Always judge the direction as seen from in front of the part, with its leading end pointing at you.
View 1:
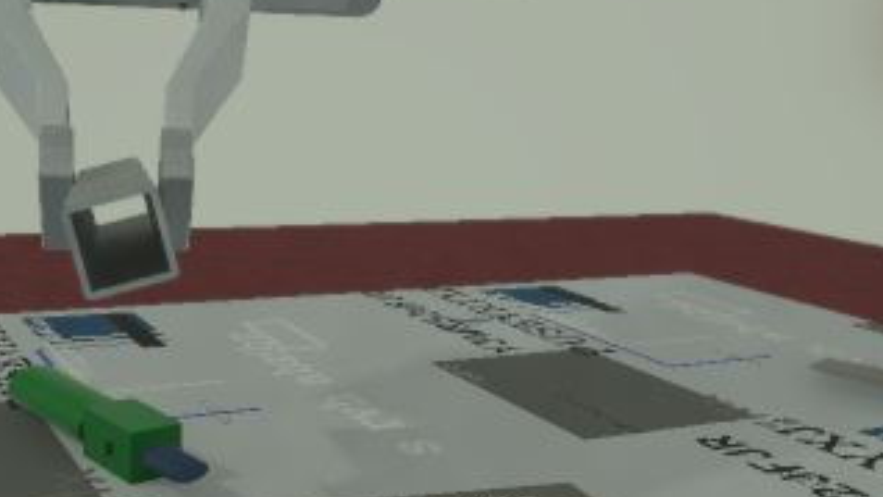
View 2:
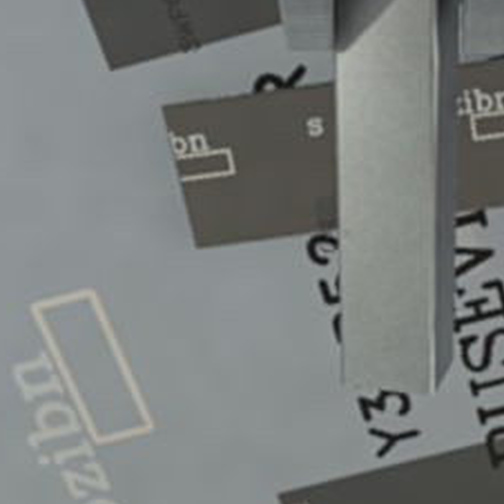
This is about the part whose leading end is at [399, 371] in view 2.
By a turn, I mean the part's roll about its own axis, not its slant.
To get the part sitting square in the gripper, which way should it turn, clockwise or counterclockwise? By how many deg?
Clockwise, 16°
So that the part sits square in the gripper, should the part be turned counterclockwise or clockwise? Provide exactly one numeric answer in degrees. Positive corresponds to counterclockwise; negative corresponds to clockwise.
-16
